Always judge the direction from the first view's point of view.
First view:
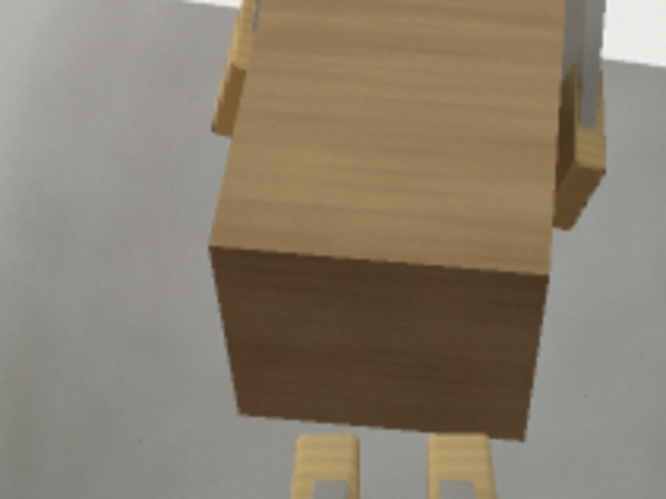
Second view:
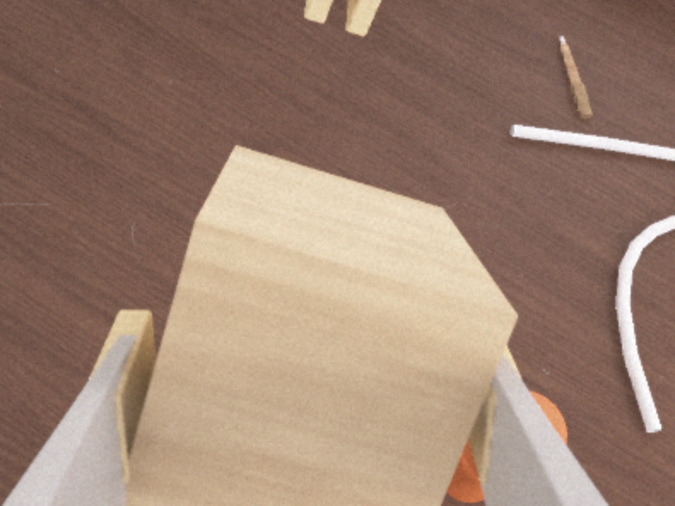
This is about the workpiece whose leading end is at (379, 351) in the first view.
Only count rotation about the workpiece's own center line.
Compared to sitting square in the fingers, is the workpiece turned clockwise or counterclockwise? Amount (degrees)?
Counterclockwise, 17.1 deg
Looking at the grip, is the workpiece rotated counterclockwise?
Yes
